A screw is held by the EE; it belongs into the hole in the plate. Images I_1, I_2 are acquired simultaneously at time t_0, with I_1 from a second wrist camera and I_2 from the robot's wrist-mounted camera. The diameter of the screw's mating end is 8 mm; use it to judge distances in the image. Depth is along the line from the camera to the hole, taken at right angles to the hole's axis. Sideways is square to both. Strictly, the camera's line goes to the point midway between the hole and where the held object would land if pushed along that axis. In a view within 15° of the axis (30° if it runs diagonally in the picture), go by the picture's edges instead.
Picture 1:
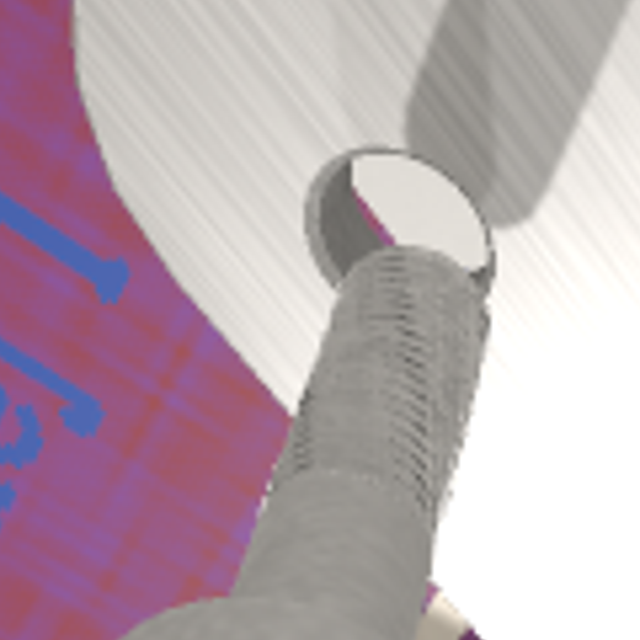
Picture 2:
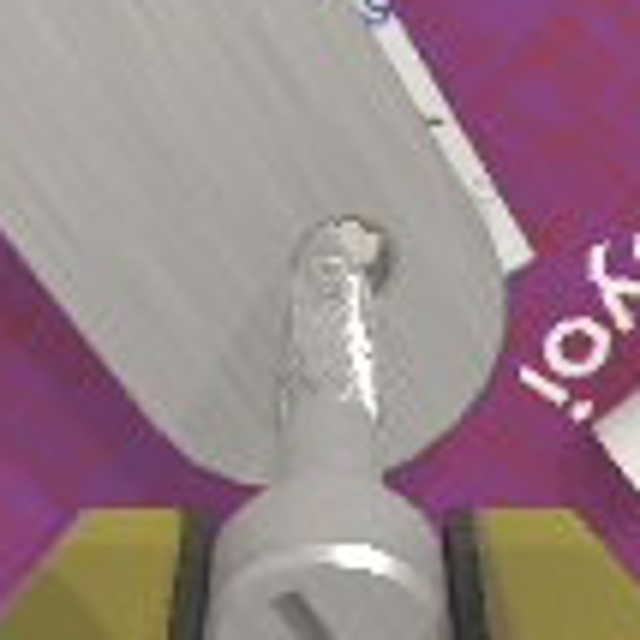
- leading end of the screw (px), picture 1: (416, 313)
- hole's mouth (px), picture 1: (399, 242)
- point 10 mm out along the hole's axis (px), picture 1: (339, 329)
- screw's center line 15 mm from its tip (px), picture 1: (373, 455)
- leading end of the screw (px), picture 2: (327, 293)
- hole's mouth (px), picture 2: (345, 268)
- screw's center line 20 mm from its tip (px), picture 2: (327, 413)
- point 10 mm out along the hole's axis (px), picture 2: (366, 317)
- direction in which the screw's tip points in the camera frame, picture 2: [0.00, -0.43, 0.90]
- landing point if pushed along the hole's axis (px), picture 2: (316, 262)
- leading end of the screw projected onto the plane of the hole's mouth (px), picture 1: (451, 258)
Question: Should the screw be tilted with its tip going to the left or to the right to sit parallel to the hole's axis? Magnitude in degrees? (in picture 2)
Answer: 10° left
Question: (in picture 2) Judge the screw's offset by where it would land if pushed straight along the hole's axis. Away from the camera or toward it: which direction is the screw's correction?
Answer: Away from the camera.
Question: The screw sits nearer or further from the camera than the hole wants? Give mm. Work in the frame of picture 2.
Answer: Nearer, 2 mm.
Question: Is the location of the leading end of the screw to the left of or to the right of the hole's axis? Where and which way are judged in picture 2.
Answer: left
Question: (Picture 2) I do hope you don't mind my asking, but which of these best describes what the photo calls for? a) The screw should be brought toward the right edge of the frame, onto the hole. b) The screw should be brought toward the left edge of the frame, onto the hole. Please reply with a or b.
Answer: a
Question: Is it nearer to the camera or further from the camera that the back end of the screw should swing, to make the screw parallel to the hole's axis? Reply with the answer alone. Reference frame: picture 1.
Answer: further
